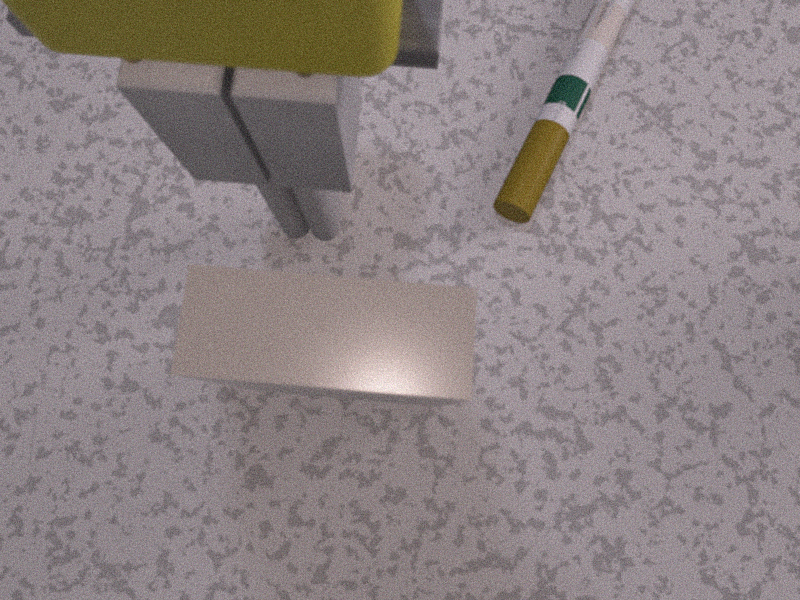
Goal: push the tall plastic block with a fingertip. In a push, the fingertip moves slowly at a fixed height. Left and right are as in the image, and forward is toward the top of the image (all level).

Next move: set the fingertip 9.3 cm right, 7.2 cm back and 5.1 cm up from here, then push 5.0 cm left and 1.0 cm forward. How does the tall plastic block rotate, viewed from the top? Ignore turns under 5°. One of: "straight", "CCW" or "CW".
straight
